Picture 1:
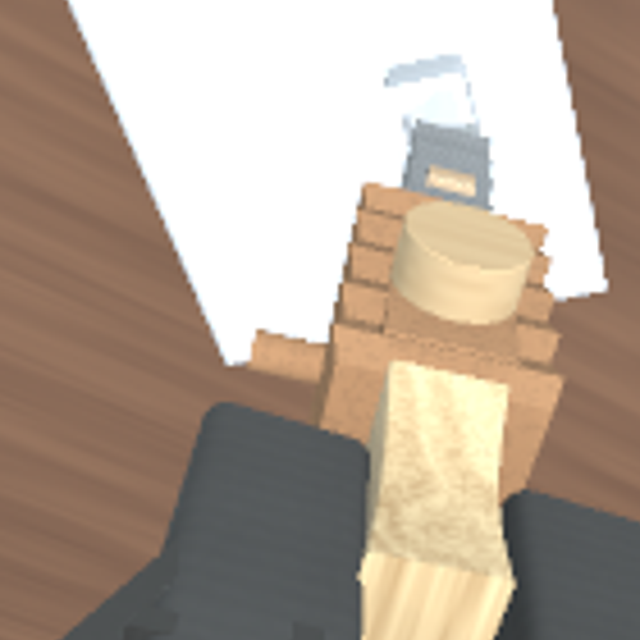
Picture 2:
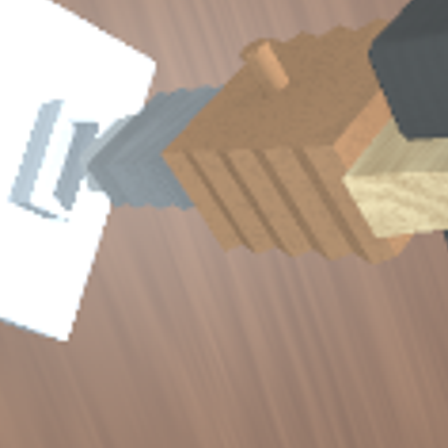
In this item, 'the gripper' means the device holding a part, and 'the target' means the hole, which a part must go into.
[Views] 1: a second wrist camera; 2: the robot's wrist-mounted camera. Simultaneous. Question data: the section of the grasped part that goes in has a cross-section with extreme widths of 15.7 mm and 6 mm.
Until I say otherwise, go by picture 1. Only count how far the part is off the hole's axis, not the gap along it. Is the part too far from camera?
No

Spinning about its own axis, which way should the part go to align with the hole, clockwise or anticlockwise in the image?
It should go anticlockwise.

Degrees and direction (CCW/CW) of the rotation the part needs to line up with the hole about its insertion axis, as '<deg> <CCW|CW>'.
28 CCW

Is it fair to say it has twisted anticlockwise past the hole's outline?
No
